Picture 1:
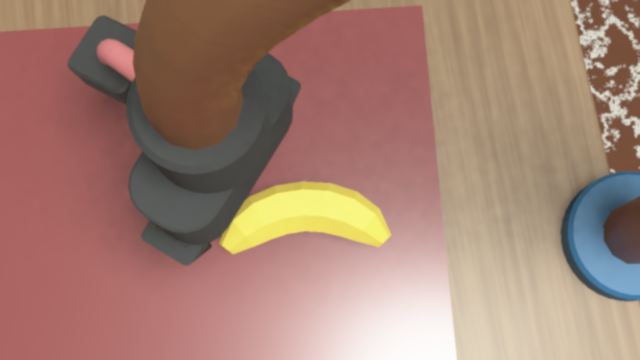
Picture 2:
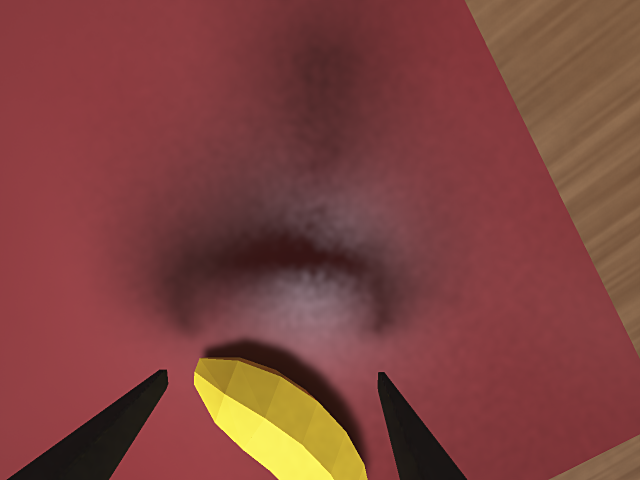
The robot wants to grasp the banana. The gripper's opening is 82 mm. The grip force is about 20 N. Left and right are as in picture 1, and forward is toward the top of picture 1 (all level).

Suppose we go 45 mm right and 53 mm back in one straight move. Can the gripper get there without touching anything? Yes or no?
No
